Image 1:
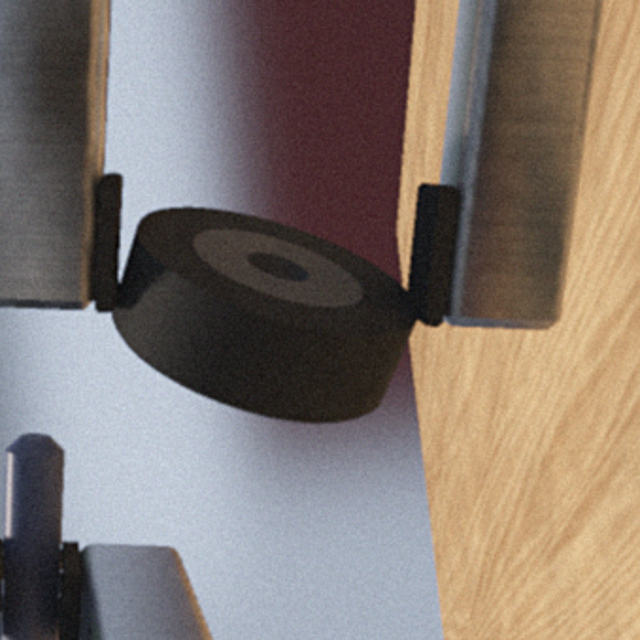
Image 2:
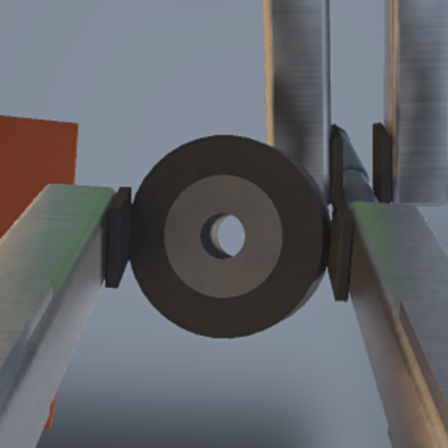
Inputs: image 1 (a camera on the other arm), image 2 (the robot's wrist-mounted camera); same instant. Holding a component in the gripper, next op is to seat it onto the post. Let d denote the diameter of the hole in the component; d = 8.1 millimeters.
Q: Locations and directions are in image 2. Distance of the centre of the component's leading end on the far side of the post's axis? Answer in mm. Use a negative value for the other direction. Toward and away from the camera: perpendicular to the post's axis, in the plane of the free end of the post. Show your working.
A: Image 2: leading end at [238, 235], post at [370, 228]
Image 1: leading end at [245, 353], post at [35, 436]
Let g be the gap along the axis, d the offset away from image 2's camera, and s the offset to the right in image 2
s ≈ -25.1 mm
In image 2 it looks -8.5 mm out along the axis: 0.3 g + 0.93 d + 0.2 s = -8.5
In image 1 it looks 11.2 mm out along the axis: 0.98 g + 0.21 d - 0.04 s = 11.2
Solving: g = 12.0 mm, d = -7.6 mm
=> -7.6
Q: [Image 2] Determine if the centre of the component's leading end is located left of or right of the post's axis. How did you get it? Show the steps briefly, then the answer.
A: Leading end at [238, 235], post at [370, 228]
Gap along the axis ≈ 12.1 mm
Pushed straight on, it lands at [239, 218]
Its miss has a component of 125.9 px left
Scale that way ≈ 5.01 px/mm
Offset = 125.9 / 5.01 = 25.1 mm
=> Left
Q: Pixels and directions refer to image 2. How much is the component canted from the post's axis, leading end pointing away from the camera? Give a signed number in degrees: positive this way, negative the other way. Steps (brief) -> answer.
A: Leading end at [238, 235]
10 mm back along its center line: [225, 235]
If it were straight, that would be at [238, 251]
The difference has a component of 16.7 px closer to the camera
At about 5.44 px/mm, that's 16.7 / 5.44 = 3.1 mm
Its back end leans asin(3.1 / 10) = 18° that way, so its leading end points farther from the camera
=> 18
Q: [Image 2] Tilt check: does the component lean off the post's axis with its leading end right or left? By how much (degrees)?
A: 10° right
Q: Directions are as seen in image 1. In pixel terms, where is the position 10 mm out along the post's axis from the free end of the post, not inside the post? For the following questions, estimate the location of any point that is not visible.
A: [38, 360]
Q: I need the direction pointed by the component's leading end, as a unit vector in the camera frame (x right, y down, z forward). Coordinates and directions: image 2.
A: [0.23, 0.07, 0.97]
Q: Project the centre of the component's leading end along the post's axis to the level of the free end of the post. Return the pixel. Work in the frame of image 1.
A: [238, 447]
